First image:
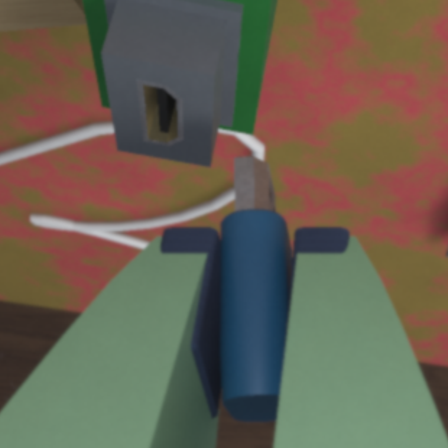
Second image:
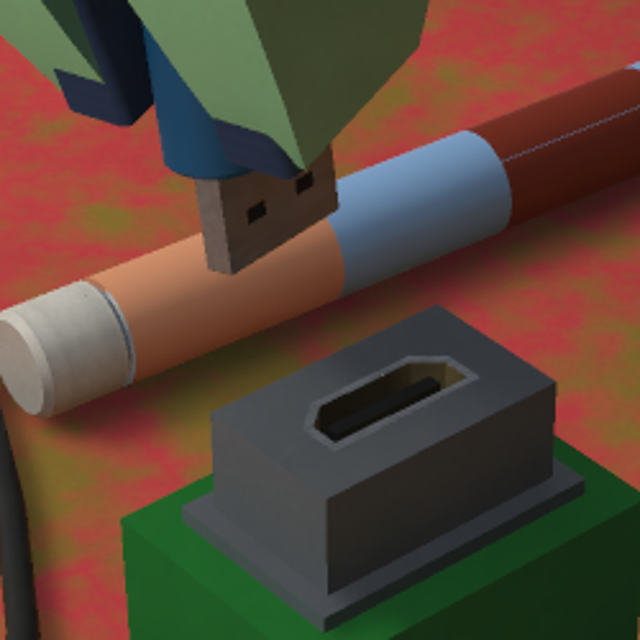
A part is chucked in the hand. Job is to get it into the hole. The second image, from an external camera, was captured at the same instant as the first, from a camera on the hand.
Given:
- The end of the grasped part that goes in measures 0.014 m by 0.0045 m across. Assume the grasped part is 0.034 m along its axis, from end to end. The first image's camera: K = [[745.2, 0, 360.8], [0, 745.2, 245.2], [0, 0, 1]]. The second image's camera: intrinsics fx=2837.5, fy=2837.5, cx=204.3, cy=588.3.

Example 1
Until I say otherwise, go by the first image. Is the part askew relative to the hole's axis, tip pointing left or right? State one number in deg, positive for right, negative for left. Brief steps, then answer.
Tip at [256, 179]
30 mm back along its center line: [260, 377]
If it were straight, that would be at [223, 375]
The difference has a component of 36.8 px right
At about 7.62 px/mm, that's 36.8 / 7.62 = 4.8 mm
Its rear end leans asin(4.8 / 30) = 9° that way, so its tip points left
=> -9

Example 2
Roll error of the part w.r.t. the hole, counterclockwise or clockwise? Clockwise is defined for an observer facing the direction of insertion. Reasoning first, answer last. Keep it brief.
Across its tip, its midline runs from [241, 180] to [271, 178]
Matched to the hole, that would run from [241, 179] to [271, 180]
So it's rolled about 12° counterclockwise
=> Counterclockwise

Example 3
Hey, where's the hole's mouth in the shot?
[161, 116]

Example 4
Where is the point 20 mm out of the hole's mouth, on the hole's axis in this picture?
[132, 234]

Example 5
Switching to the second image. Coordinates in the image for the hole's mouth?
[384, 397]

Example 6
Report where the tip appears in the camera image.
[266, 238]

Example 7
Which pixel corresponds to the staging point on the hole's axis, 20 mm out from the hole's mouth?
[384, 189]

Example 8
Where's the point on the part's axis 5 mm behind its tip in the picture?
[259, 184]

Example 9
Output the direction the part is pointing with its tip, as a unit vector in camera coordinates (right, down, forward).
[0.14, 0.84, 0.53]

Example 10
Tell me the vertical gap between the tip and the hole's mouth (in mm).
7.9 mm

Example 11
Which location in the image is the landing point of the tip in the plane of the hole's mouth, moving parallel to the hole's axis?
[269, 316]

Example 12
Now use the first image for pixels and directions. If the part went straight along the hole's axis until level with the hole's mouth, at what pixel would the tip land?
[264, 135]
